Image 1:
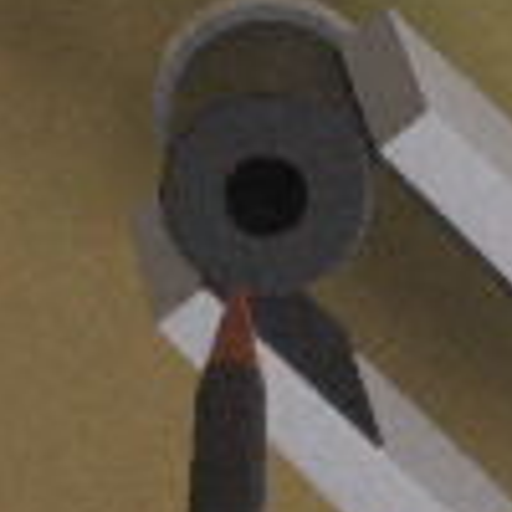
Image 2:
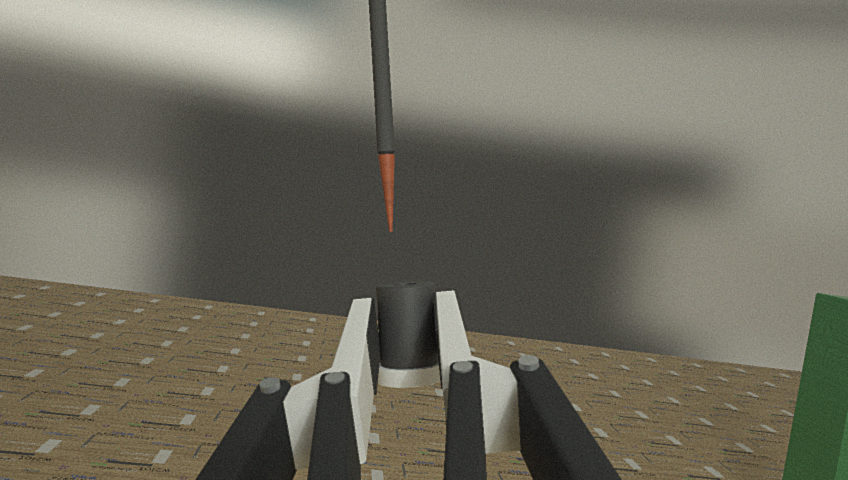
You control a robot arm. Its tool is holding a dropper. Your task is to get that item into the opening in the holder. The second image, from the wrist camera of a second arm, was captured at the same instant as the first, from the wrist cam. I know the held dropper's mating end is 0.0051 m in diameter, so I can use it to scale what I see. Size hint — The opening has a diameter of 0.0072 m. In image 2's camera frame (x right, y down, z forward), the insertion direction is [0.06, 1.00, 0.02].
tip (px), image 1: (236, 288)
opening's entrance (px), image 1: (265, 196)
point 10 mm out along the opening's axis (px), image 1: (264, 233)
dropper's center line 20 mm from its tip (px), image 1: (232, 375)
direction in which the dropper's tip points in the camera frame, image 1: [0.01, -0.37, 0.93]
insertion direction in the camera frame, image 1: [0.01, -0.37, 0.93]
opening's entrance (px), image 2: (404, 284)
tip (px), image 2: (390, 231)
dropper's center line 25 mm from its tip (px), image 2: (385, 149)
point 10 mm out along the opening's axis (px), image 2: (402, 251)
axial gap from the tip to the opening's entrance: 16.3 mm
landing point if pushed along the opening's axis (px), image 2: (393, 284)
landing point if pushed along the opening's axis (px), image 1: (239, 225)
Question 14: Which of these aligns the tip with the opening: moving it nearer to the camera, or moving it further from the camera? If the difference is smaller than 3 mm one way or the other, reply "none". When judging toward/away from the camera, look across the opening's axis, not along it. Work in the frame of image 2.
none
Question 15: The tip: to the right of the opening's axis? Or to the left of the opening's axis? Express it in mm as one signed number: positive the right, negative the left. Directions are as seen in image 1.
-2.1
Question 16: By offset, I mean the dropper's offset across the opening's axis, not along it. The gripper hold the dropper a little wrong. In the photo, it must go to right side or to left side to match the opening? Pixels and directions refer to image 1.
Right side
